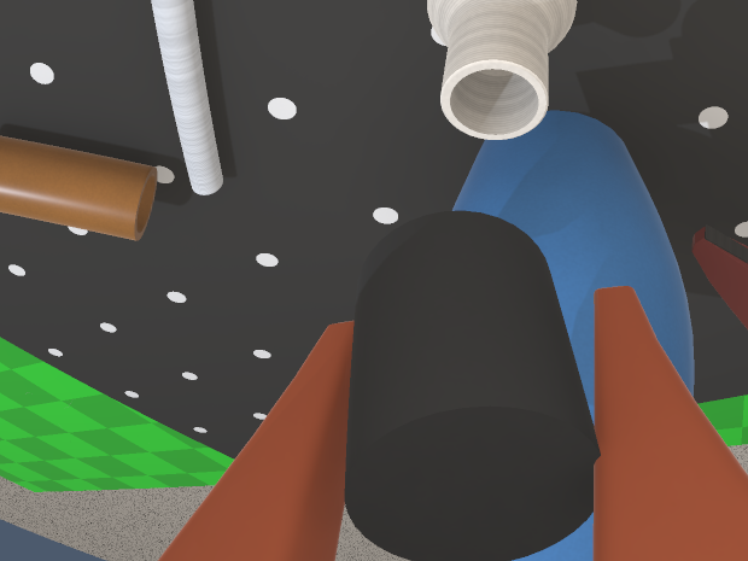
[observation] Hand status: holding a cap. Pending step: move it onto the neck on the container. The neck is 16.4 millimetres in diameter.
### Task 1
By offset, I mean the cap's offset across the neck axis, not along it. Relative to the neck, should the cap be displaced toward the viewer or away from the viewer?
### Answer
Away from the viewer
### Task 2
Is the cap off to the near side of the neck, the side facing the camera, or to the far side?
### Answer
near
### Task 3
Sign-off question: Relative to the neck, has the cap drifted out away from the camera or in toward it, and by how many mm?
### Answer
In toward the camera, 3 mm
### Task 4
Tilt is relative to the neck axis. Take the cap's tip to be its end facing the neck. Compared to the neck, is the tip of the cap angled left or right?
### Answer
Left.
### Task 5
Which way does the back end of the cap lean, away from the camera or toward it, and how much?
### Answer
Toward the camera, 20 degrees.
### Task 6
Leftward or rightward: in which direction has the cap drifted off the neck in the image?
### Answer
Leftward
